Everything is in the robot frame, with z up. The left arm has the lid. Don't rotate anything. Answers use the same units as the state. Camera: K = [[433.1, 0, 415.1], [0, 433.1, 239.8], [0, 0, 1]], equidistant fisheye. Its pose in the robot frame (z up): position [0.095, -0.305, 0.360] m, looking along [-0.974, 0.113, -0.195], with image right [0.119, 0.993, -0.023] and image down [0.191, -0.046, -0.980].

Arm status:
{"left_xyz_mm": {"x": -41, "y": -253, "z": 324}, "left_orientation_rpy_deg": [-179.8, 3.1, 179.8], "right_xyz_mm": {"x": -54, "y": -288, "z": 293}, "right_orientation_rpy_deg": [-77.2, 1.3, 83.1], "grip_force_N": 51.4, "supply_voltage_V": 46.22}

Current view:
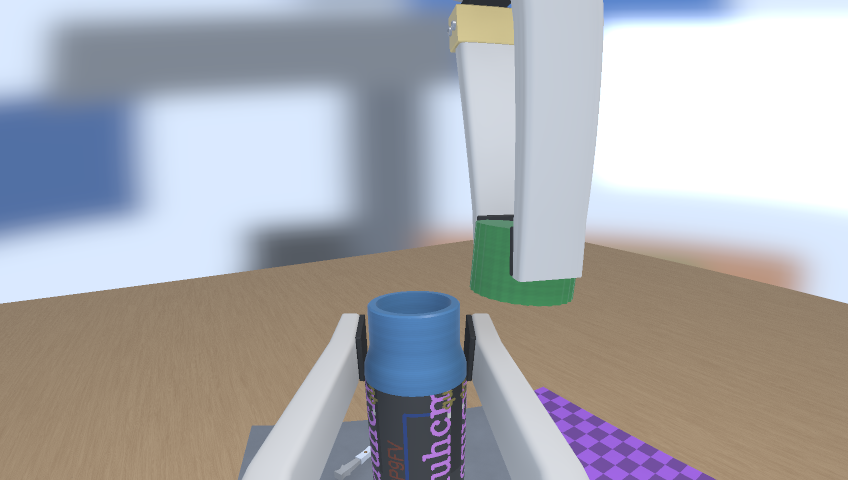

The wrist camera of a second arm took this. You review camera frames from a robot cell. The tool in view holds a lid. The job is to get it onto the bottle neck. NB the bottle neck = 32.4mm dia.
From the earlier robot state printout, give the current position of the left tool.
{"x": -41, "y": -253, "z": 324}
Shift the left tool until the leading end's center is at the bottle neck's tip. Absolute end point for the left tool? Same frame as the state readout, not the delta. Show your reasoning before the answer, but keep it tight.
Now at {"x": -41, "y": -253, "z": 324}
Move by {"x": -6, "y": -37, "z": -3}
x: -41 - 6 = -47
y: -253 - 37 = -290
z: 324 - 3 = 321
So: {"x": -47, "y": -290, "z": 321}
